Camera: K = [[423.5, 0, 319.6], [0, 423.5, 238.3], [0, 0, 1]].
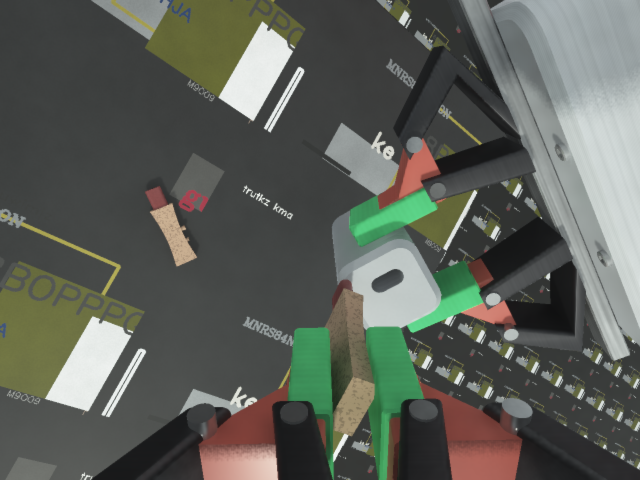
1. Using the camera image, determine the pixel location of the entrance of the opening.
[387, 281]
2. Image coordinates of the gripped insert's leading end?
[341, 291]
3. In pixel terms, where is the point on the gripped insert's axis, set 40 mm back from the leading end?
[349, 378]
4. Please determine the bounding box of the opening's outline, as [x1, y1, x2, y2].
[371, 269, 403, 292]
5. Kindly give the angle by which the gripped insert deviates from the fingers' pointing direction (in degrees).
1 deg
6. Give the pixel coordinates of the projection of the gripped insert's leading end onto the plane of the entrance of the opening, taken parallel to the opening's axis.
[341, 291]
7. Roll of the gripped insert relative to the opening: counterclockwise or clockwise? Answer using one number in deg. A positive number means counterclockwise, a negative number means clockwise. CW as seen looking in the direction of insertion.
36
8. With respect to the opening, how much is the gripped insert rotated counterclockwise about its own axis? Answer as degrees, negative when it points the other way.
36
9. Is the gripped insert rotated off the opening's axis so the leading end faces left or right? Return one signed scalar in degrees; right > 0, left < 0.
1
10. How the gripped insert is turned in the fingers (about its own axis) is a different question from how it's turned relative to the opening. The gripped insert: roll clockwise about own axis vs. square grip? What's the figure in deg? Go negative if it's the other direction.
24
